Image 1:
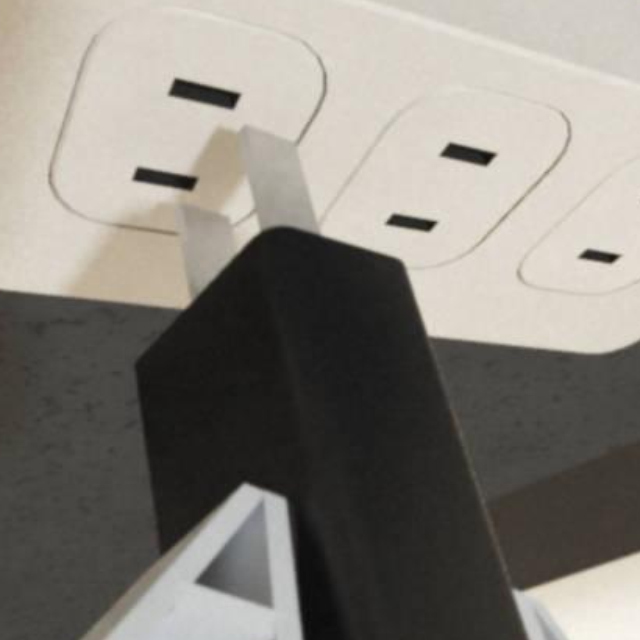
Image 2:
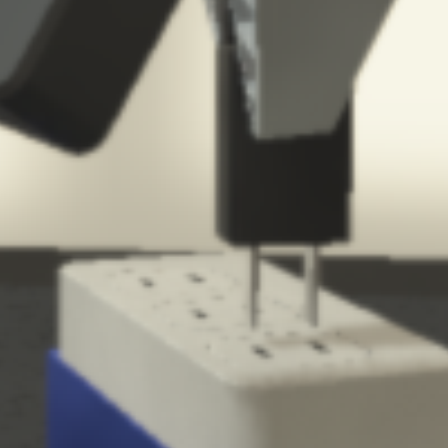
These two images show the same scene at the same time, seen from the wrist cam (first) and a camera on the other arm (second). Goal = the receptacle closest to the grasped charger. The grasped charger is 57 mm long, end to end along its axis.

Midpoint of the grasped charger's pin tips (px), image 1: (232, 175)
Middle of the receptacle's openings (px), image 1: (184, 139)
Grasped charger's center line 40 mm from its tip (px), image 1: (313, 533)
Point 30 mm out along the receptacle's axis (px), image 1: (221, 385)
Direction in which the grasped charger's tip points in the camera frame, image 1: [-0.20, -0.86, 0.47]
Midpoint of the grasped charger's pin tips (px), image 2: (281, 325)
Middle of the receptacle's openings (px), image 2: (290, 349)
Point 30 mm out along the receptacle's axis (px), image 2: (294, 204)
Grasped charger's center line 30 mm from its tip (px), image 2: (283, 180)
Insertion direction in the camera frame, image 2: [-0.03, 0.98, 0.21]
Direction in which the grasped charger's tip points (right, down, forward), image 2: [-0.01, 0.98, 0.18]
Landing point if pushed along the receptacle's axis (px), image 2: (280, 343)
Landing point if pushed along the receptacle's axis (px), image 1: (227, 148)
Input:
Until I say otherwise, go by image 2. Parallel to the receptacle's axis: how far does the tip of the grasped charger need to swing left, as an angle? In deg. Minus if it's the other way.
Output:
0.8
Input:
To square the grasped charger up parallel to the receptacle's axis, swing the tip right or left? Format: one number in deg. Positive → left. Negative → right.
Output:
0.8
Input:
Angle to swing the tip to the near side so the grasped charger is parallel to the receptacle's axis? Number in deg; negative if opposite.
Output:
-1.8
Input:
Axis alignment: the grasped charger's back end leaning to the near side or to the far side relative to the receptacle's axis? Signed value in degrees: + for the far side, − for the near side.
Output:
1.8
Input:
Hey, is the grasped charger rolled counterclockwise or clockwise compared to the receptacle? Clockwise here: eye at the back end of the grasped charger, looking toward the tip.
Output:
Clockwise
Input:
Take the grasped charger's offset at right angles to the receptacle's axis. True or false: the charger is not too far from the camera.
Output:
False
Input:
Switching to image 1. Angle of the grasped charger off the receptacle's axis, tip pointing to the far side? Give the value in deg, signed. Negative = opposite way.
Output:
-1.0
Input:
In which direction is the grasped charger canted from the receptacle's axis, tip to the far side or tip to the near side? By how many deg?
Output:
Near side, 1.0 deg
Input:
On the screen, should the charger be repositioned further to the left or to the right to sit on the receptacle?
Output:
It should be repositioned further to the left.
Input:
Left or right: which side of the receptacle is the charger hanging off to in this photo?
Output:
right
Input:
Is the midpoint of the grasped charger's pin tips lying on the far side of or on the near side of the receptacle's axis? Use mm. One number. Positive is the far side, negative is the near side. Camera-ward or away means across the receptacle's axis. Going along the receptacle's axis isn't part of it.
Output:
2.5
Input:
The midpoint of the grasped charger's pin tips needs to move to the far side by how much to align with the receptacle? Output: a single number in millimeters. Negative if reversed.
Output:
-2.5
